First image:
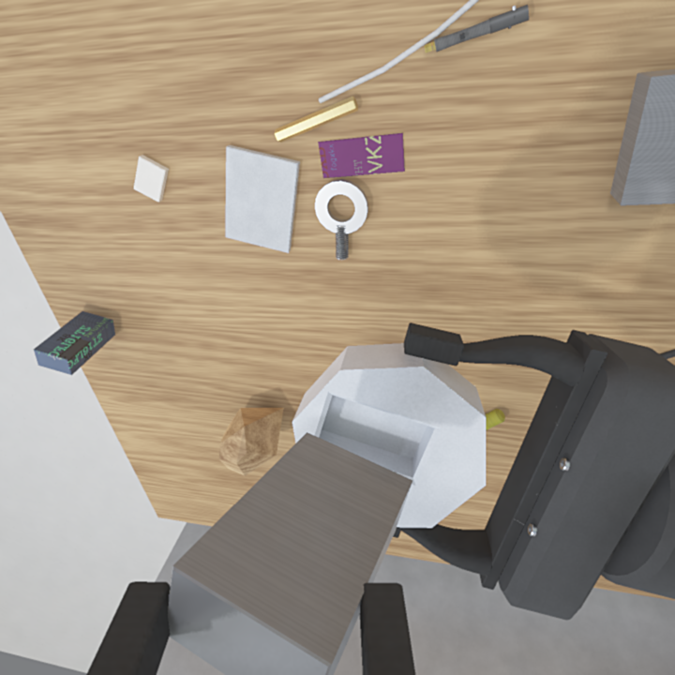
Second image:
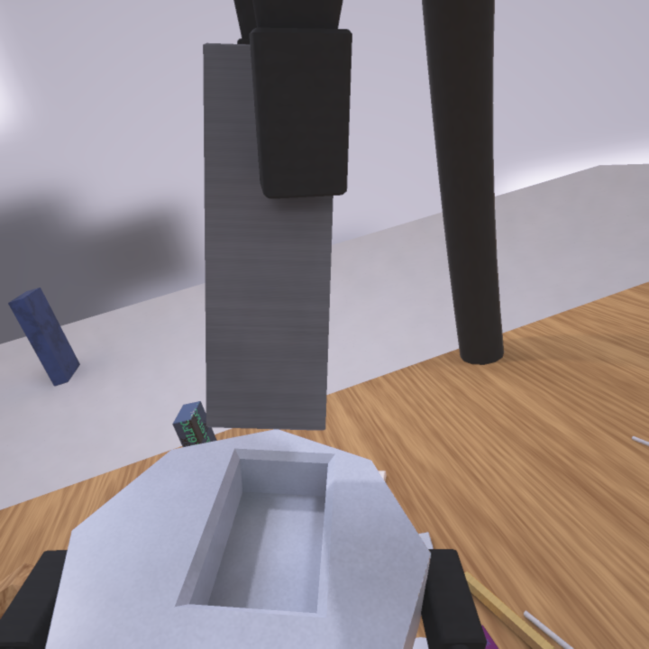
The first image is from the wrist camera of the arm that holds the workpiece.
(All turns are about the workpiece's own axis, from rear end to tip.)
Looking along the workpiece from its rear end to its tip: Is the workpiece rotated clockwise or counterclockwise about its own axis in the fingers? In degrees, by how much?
13 degrees clockwise
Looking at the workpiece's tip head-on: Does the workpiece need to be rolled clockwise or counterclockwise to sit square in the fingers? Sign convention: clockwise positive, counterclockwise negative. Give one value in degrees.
13
